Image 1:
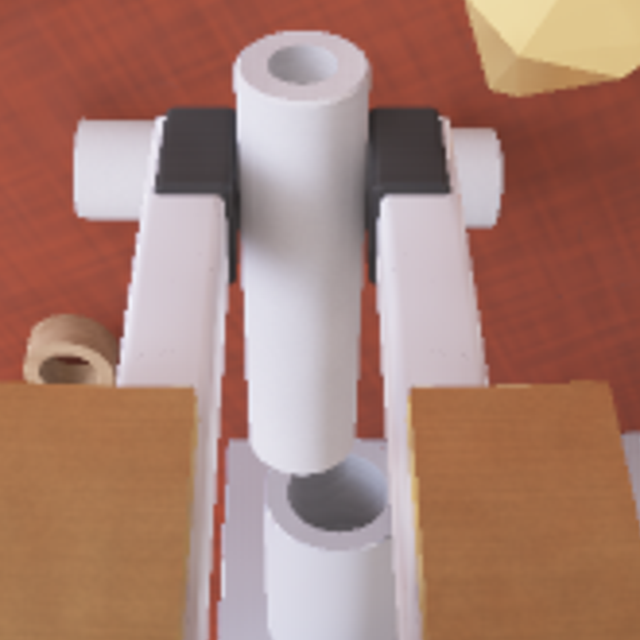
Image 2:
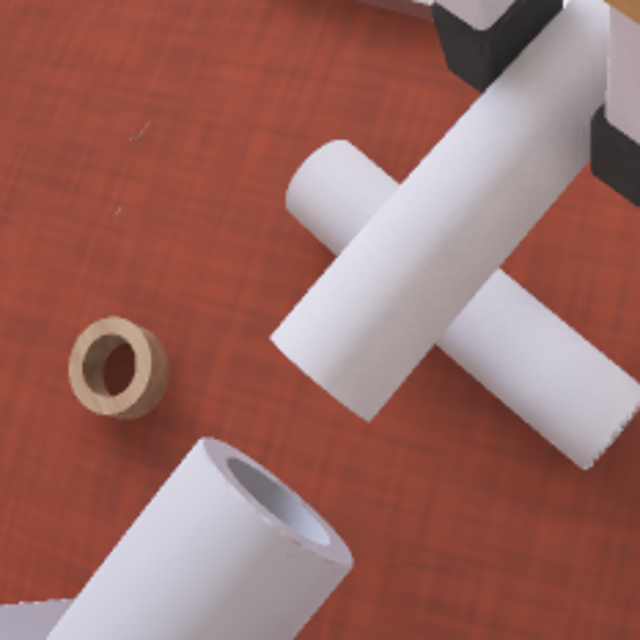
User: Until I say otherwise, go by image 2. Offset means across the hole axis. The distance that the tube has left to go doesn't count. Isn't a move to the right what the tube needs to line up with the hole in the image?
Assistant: Yes
